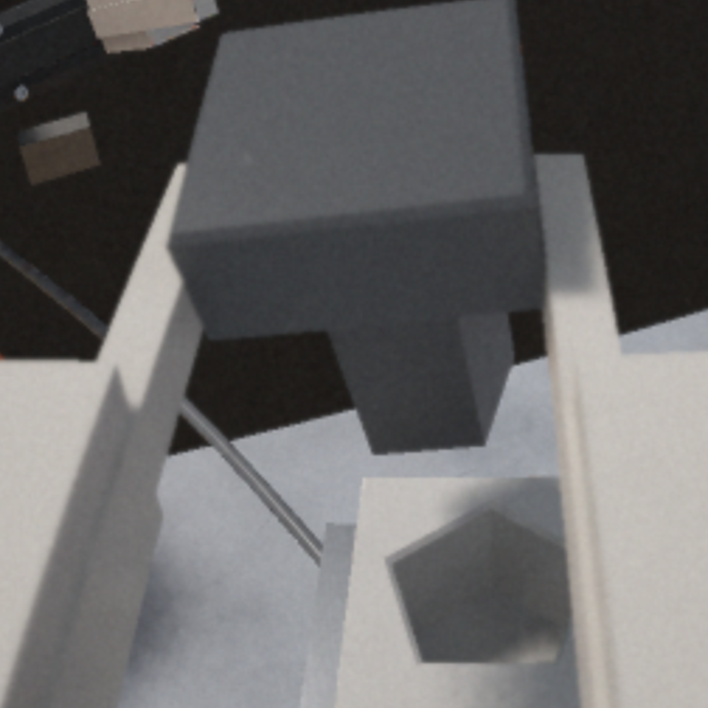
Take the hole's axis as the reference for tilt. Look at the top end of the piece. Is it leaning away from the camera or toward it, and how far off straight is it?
Toward the camera, 8.1 degrees

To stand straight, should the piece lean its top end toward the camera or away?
away

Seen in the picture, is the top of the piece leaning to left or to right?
left

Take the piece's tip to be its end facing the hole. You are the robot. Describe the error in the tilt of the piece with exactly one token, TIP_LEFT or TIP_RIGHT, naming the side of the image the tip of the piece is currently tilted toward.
TIP_RIGHT

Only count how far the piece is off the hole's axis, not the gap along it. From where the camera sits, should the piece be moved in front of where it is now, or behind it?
in front

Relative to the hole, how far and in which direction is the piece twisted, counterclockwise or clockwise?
It's twisted 2.2° counterclockwise.

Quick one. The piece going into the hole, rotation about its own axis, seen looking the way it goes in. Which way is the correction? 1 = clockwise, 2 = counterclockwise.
1

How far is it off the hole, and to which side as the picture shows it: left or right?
6.7 mm to the left

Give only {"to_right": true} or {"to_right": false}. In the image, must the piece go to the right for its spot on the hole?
{"to_right": true}

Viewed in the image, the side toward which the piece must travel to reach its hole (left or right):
Right
